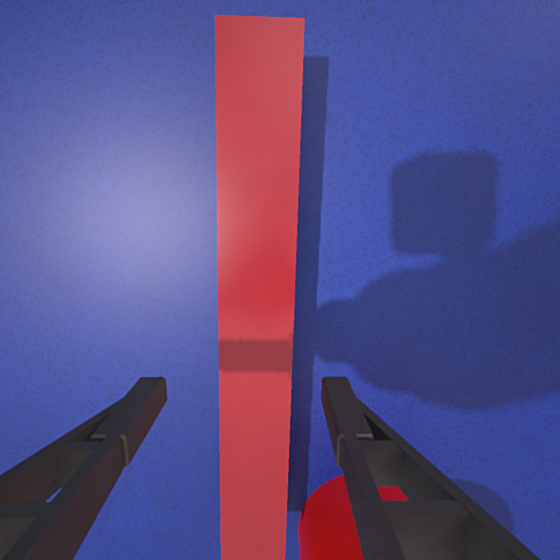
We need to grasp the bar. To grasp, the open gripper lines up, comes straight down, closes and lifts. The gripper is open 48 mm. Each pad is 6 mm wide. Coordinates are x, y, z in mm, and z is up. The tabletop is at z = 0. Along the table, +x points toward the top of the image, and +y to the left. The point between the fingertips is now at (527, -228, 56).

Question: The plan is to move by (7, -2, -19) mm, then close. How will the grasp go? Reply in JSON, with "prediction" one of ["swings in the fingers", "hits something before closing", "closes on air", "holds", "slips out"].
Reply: {"prediction": "closes on air"}

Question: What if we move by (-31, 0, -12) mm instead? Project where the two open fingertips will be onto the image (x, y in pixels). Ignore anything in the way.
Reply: (183, 450) and (314, 449)

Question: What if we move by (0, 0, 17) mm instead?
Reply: (146, 422) and (329, 421)

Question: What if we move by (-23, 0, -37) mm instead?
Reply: (198, 393) and (308, 393)

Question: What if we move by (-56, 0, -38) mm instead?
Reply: (203, 457) and (306, 456)

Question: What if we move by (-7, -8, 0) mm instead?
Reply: (193, 408) and (345, 408)
